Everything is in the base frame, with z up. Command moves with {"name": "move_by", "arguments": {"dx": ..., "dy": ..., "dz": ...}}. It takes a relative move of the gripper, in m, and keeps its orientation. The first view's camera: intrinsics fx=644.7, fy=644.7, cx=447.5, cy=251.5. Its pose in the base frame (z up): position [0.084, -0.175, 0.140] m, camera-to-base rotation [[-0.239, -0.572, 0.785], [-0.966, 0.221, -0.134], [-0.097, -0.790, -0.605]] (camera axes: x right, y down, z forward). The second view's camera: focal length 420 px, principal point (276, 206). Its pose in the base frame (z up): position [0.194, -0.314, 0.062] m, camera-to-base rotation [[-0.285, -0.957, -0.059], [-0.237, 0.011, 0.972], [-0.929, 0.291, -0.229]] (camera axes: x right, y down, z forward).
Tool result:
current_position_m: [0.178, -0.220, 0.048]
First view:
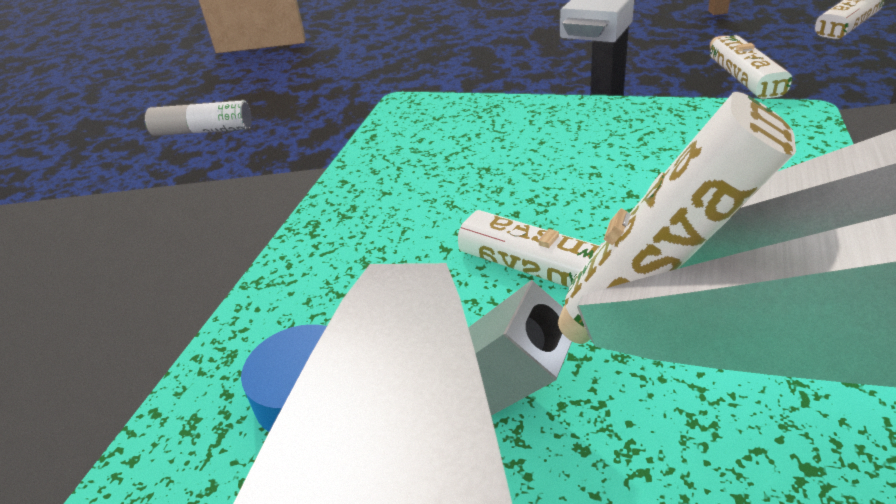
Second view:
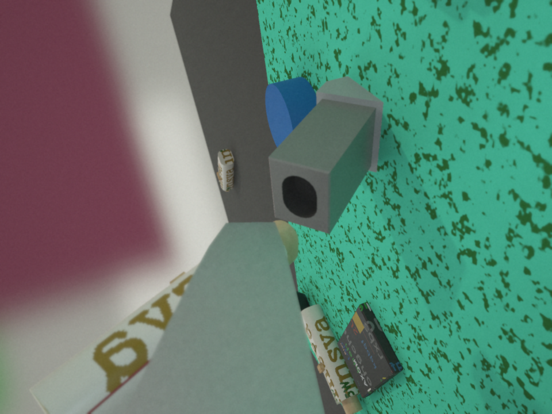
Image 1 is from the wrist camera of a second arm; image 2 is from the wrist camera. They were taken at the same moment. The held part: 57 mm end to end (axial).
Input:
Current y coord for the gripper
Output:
-0.220 m
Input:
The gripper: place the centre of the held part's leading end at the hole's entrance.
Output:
{"name": "move_by", "arguments": {"dx": 0.008, "dy": 0.004, "dz": -0.007}}
